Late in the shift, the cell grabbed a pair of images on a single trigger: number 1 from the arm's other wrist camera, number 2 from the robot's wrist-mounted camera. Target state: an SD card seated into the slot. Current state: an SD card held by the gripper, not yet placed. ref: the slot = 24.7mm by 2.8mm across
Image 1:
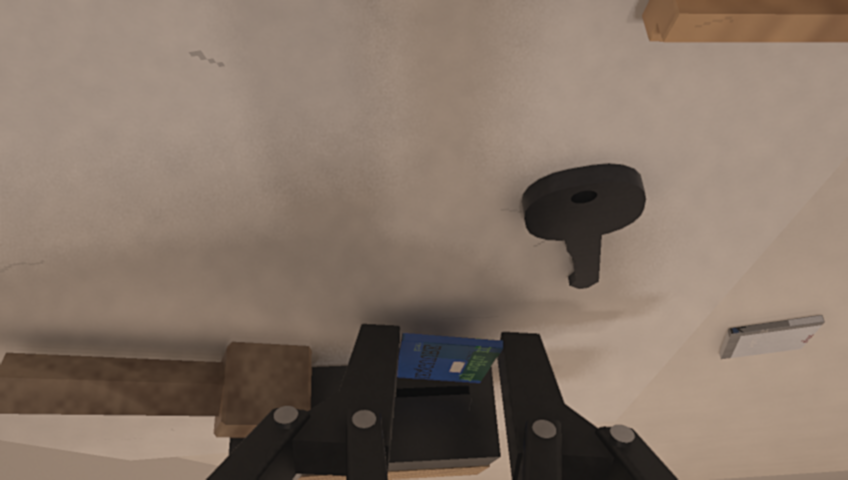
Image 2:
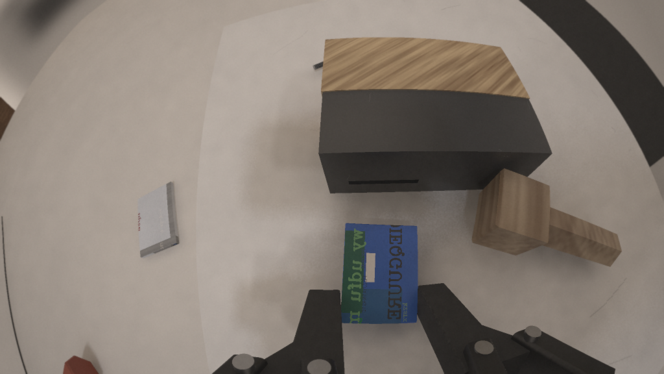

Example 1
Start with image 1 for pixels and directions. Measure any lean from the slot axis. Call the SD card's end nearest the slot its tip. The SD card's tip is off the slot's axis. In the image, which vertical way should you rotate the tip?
Up

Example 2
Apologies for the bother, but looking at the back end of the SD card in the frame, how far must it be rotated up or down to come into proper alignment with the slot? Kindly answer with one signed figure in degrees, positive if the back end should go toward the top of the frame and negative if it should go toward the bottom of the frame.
-2°

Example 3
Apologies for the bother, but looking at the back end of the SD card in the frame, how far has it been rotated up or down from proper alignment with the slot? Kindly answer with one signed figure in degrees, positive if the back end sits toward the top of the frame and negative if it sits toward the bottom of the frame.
+2°

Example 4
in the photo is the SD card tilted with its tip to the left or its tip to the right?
left

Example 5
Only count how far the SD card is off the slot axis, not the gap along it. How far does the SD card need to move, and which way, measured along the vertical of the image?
1 mm toward the bottom

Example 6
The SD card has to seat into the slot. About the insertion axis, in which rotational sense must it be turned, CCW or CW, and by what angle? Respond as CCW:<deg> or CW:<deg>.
CCW:6

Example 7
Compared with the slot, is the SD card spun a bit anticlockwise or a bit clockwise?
clockwise

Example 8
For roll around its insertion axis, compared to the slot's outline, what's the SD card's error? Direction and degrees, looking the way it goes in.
Clockwise 6°

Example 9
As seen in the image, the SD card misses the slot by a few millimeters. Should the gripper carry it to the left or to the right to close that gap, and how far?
To the left, 1 mm

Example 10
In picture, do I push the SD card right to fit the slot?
No

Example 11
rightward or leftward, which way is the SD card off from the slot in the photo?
rightward
